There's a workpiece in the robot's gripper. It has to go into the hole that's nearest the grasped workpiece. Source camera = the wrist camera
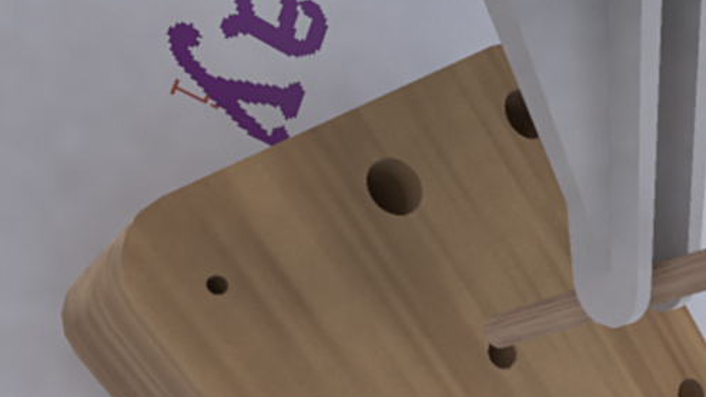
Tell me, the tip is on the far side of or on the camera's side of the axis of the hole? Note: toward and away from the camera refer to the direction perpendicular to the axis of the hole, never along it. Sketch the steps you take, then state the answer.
Tip at [495, 331], hole at [503, 352]
Gap along the axis ≈ 10.8 mm
Pushed straight in, it lands at [461, 342]
Its miss has a component of 36.4 px towards the camera
Scale that way ≈ 4.95 px/mm
Offset = 36.4 / 4.95 = 7.4 mm
Final answer: camera's side
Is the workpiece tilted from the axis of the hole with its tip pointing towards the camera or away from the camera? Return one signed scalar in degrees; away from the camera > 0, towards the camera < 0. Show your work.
Tip at [495, 331]
30 mm back along its center line: [641, 288]
If it were straight, that would be at [613, 295]
The difference has a component of 31.4 px away from the camera
At about 5.25 px/mm, that's 31.4 / 5.25 = 6.0 mm
Its tail end leans asin(6.0 / 30) = 12° that way, so its tip points towards the camera
Final answer: -12
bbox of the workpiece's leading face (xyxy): [483, 315, 508, 348]
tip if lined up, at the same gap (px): [538, 343]
